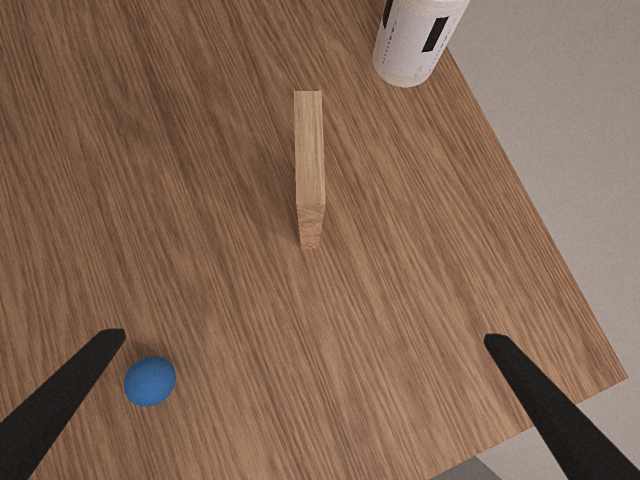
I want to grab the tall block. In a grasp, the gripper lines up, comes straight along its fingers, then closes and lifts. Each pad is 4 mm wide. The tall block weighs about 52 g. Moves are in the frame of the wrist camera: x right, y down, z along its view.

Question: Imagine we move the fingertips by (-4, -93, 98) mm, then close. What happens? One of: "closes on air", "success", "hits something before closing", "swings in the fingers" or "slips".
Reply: success

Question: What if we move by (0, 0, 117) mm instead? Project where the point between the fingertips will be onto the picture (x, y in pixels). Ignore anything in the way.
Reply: (314, 283)

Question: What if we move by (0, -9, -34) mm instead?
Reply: (300, 336)
